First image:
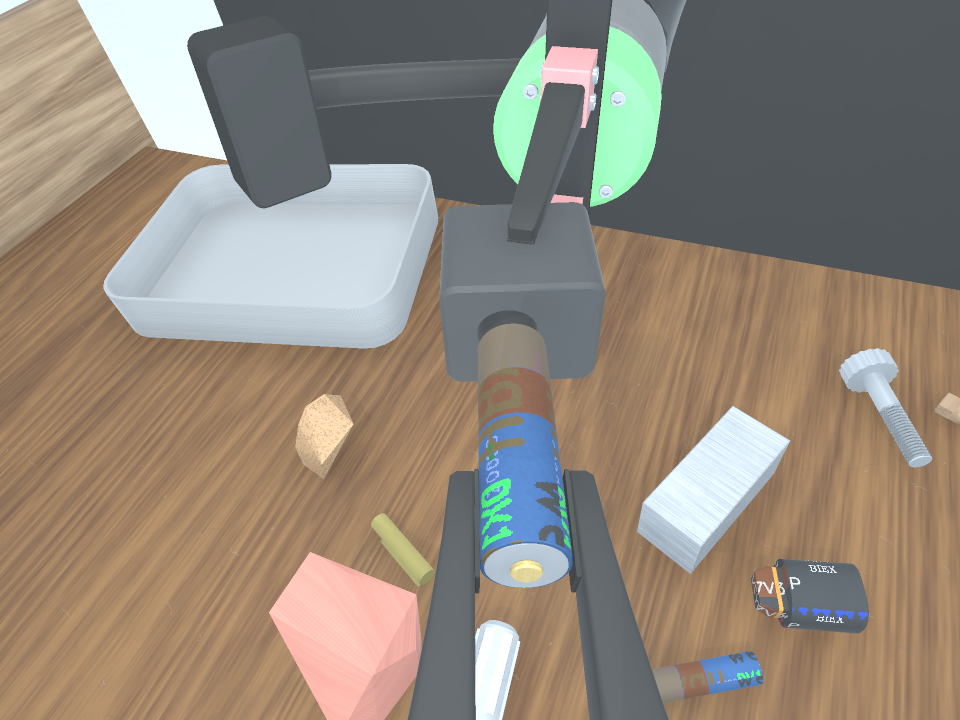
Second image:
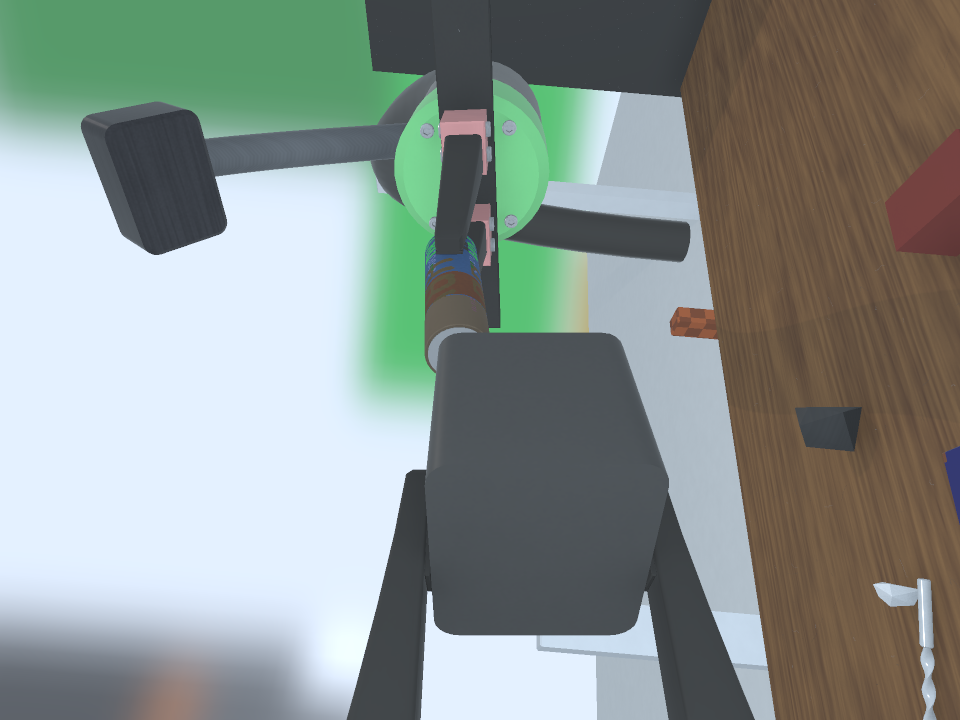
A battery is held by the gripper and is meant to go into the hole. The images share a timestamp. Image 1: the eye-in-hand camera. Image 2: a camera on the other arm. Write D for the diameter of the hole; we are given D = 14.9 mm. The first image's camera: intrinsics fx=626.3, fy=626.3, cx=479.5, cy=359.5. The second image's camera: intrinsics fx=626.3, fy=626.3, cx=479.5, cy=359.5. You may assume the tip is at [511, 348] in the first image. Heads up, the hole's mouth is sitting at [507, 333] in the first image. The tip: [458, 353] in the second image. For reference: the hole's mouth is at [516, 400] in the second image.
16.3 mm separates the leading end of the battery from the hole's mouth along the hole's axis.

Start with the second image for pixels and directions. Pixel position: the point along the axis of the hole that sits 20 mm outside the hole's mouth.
[511, 343]
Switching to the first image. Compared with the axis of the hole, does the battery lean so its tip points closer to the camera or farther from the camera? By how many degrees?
farther, 4°
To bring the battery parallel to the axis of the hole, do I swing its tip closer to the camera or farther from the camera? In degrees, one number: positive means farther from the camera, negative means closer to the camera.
-4
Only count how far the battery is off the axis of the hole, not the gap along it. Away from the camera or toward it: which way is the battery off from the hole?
toward
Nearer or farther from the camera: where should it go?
farther
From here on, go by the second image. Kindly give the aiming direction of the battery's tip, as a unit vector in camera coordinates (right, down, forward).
[0.07, 0.56, -0.83]
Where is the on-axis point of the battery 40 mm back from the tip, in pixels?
[452, 269]
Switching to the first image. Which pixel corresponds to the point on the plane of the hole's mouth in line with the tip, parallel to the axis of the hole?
[508, 297]
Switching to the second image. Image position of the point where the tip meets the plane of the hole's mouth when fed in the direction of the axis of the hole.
[456, 401]
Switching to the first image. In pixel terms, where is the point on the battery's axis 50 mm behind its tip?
[526, 567]
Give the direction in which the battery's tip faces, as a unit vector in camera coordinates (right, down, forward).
[-0.01, -0.68, 0.73]
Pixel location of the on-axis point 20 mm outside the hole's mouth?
[511, 396]
